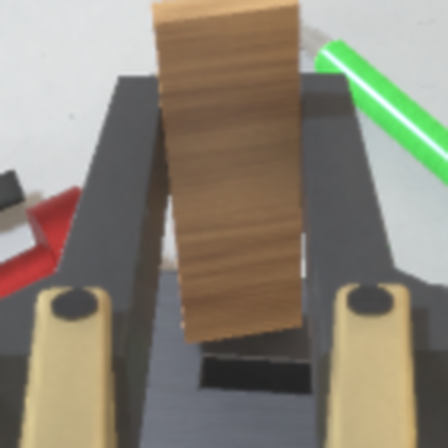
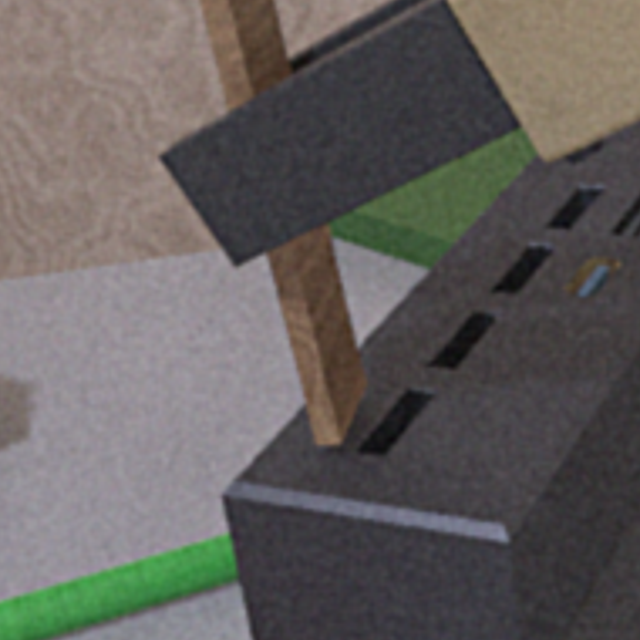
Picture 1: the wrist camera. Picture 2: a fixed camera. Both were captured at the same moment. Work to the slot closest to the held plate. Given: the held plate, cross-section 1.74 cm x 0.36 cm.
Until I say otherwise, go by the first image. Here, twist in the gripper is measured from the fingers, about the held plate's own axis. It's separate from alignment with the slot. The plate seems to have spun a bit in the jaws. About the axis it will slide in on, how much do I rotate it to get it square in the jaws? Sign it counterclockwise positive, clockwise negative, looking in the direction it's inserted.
-9°

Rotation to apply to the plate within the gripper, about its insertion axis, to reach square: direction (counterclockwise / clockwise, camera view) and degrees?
clockwise, 9°

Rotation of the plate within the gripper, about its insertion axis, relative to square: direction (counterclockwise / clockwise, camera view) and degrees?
counterclockwise, 9°

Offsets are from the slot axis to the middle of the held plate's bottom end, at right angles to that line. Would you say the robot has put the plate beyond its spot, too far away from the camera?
Yes

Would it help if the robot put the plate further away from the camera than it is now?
No

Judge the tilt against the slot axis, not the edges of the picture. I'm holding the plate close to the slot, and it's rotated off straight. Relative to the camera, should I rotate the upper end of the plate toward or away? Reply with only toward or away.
toward

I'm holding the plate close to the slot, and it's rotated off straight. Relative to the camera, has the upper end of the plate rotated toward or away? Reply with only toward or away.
away

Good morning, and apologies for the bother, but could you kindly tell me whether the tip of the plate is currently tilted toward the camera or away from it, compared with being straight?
Toward

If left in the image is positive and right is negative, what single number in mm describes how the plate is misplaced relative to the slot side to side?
+3 mm

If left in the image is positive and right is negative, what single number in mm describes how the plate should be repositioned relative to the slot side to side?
-3 mm

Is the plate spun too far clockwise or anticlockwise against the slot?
anticlockwise

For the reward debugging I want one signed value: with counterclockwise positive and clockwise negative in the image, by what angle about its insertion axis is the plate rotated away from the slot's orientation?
14°

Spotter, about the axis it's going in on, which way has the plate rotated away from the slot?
Counterclockwise
